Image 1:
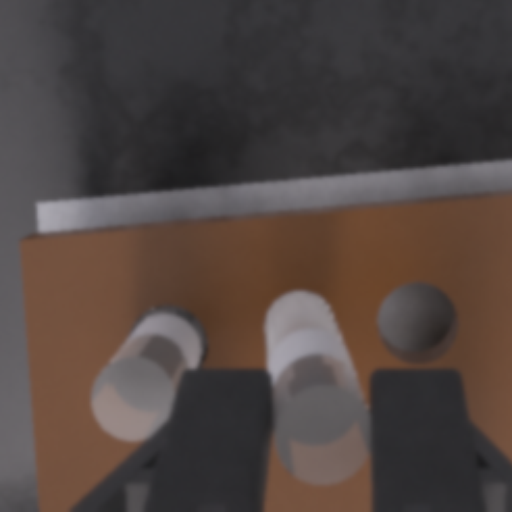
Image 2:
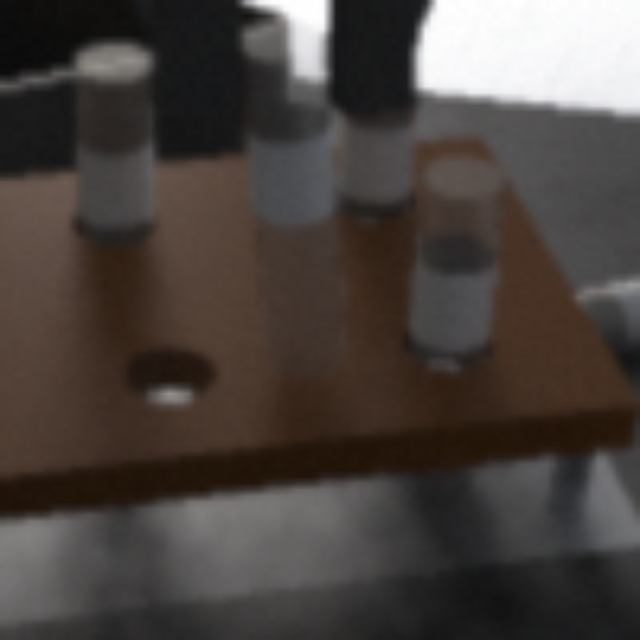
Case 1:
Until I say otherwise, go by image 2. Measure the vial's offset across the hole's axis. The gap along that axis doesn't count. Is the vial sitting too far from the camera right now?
Yes
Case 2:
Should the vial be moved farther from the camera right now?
No
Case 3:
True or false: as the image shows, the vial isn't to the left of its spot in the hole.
True
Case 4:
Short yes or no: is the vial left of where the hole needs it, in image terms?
No
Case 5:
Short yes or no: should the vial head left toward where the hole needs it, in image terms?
Yes
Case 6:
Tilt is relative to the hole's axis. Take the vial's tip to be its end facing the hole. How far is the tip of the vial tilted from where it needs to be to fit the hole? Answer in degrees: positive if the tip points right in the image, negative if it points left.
+5.8°
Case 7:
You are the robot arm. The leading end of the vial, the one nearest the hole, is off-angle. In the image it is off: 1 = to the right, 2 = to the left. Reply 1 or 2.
1
